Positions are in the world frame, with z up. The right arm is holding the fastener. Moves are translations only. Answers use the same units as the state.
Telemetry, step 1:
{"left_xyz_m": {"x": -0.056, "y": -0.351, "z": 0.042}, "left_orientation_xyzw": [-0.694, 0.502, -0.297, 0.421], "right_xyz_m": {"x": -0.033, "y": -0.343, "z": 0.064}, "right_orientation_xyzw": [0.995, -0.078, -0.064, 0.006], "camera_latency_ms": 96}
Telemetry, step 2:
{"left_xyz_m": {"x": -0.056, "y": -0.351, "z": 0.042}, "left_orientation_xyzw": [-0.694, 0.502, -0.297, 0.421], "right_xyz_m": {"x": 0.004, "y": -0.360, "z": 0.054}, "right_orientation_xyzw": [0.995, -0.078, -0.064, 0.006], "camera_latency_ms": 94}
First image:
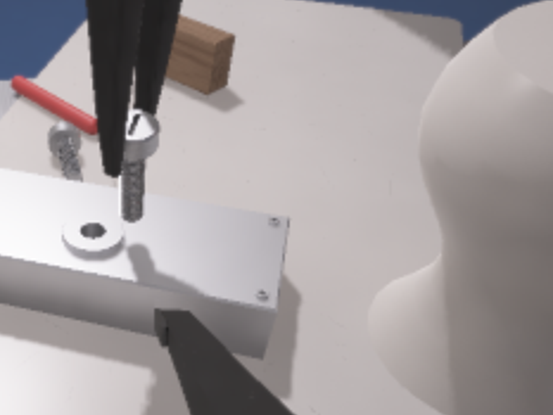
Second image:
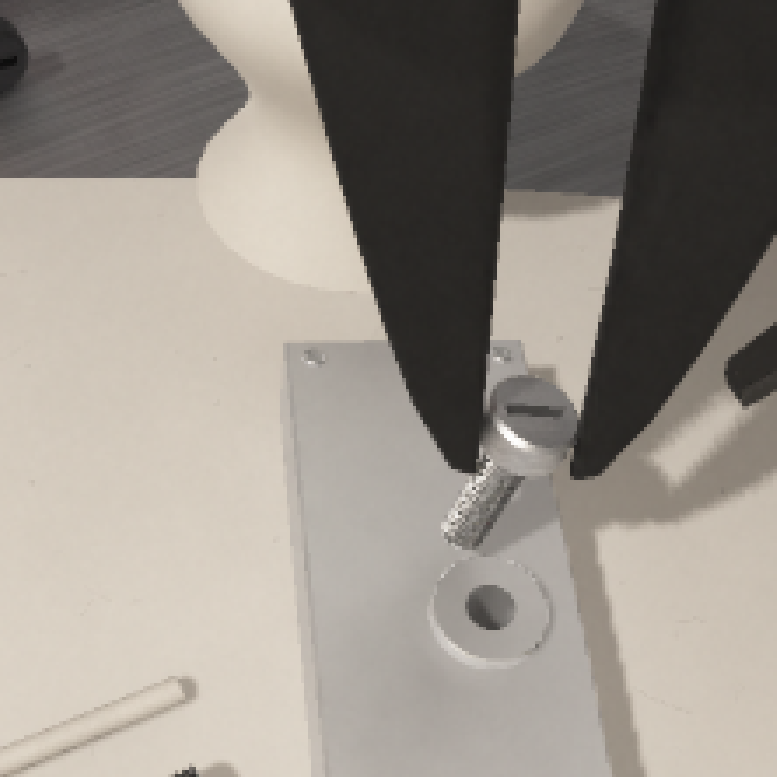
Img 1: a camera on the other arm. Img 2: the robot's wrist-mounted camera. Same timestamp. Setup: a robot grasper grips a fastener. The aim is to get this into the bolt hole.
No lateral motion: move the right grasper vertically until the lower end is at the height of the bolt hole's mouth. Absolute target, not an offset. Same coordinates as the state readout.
{"x": 0.004, "y": -0.360, "z": 0.048}
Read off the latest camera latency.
94 ms
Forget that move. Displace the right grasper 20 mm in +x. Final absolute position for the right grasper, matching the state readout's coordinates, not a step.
{"x": 0.024, "y": -0.360, "z": 0.054}
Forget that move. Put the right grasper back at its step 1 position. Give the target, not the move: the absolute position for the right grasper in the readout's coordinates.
{"x": -0.033, "y": -0.343, "z": 0.064}
